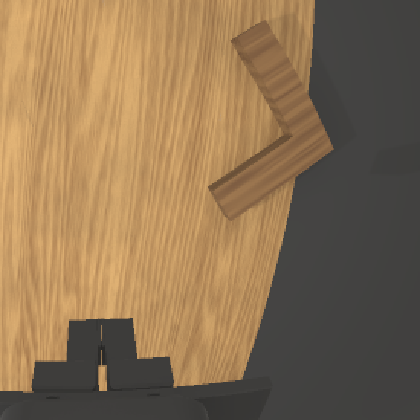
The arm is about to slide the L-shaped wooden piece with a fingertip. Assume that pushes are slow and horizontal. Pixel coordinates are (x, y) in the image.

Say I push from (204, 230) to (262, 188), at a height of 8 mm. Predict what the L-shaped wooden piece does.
It slides, and turns counterclockwise by about 15° (seen from above).
